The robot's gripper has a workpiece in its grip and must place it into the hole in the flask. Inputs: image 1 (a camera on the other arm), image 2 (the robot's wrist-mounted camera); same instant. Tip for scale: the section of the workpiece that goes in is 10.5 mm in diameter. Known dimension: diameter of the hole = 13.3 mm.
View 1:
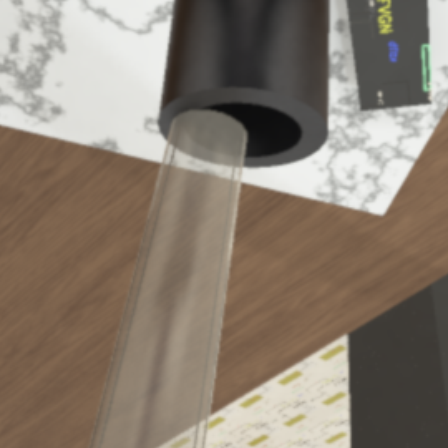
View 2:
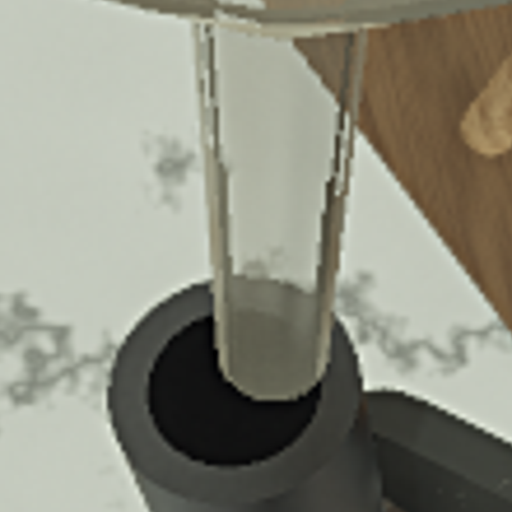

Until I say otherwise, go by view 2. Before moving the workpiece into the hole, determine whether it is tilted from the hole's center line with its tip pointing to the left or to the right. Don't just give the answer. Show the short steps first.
Tip at [273, 351]
30 mm back along its center line: [277, 147]
If it were straight, that would be at [220, 146]
The difference has a component of 54.5 px to the right
At about 15.8 px/mm, that's 54.5 / 15.8 = 3.4 mm
Its tail end leans asin(3.4 / 30) = 7° that way, so its tip points to the left
Answer: left

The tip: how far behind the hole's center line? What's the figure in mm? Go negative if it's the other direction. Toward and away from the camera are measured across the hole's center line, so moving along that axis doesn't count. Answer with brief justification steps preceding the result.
View 2: tip at [273, 351], hole at [234, 386]
View 1: tip at [209, 131], hole at [244, 131]
Let g be the gap along the axis, d the offset away from view 2's camera, and s the offset to the right in view 2
s ≈ 3.5 mm
In view 2 it looks 1.8 mm out along the axis: 0.44 g + 0.9 d - 0.02 s = 1.8
In view 1 it looks 0.3 mm out along the axis: 0.88 g + 0.39 d - 0.27 s = 0.3
Solving: g = 0.6 mm, d = 1.8 mm
Answer: +1.8
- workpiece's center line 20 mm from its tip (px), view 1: [176, 300]
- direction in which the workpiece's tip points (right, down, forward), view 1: [0.05, -0.84, 0.54]
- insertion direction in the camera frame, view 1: [-0.01, -0.89, 0.45]
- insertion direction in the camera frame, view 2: [-0.03, 0.47, 0.88]
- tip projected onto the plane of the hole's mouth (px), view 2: [274, 354]
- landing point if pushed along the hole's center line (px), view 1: [209, 126]
